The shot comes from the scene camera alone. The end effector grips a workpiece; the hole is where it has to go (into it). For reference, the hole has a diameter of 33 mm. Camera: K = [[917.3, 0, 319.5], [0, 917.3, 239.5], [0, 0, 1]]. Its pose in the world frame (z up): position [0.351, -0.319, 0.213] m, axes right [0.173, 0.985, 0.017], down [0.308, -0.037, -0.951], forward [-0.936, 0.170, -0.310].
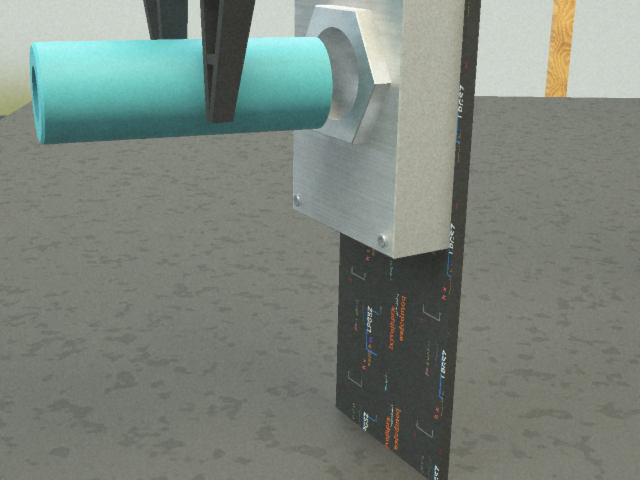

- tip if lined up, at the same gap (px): (308, 75)

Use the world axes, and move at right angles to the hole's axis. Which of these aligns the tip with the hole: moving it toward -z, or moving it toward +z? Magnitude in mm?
2 mm +z

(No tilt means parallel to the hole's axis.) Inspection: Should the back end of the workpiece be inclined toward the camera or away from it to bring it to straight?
The back end should be inclined 10° toward the camera.

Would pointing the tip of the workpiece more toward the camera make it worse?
Yes
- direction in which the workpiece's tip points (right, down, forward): [0.93, -0.10, 0.36]

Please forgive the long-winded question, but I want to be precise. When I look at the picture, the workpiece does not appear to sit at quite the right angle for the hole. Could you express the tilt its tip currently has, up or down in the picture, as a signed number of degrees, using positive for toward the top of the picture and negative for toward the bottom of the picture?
-2°

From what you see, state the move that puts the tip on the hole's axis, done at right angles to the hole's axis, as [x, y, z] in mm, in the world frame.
[-4.1, -1.6, 2.1]
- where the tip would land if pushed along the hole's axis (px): (339, 81)
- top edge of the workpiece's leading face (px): (313, 36)
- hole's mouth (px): (333, 74)

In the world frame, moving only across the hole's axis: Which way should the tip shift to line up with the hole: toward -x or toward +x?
-x
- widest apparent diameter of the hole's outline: 93 px
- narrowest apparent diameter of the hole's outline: 49 px
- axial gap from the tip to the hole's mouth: 10 mm
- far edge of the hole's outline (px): (309, 75)

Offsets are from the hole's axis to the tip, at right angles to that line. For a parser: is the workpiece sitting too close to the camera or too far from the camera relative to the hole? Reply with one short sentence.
It is too close to the camera.

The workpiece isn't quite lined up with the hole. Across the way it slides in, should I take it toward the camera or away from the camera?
away

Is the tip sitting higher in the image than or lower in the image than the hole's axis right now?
lower

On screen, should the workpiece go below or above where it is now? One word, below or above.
above
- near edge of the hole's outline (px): (358, 72)
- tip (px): (315, 83)
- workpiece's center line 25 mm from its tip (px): (246, 85)
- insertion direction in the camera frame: [0.85, -0.15, 0.50]
